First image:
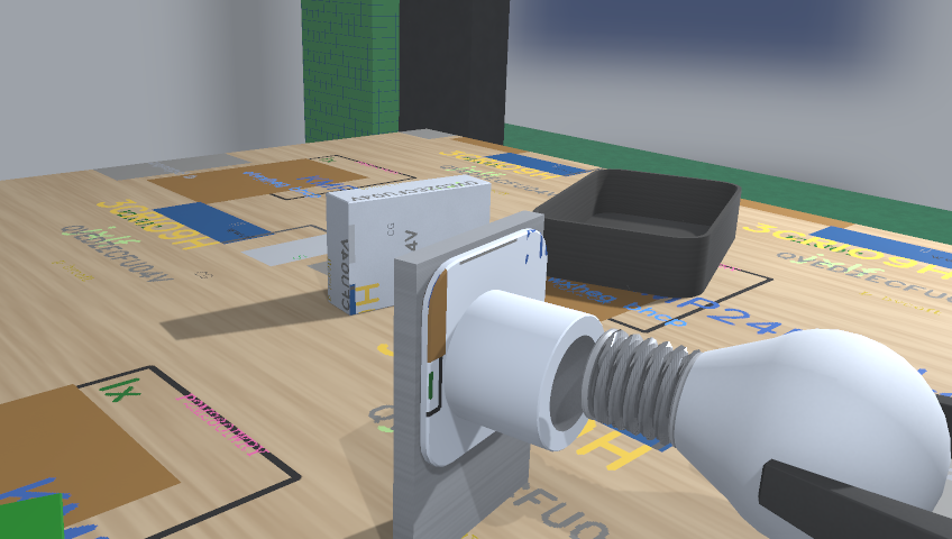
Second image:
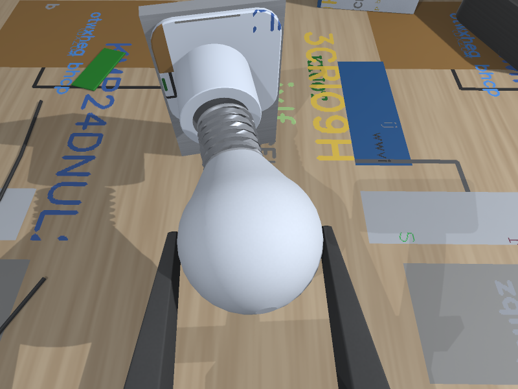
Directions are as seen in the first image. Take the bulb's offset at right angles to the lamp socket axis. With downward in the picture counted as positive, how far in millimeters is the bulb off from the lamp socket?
-4.7 mm
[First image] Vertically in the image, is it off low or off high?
High
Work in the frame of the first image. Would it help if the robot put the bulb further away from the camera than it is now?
Yes
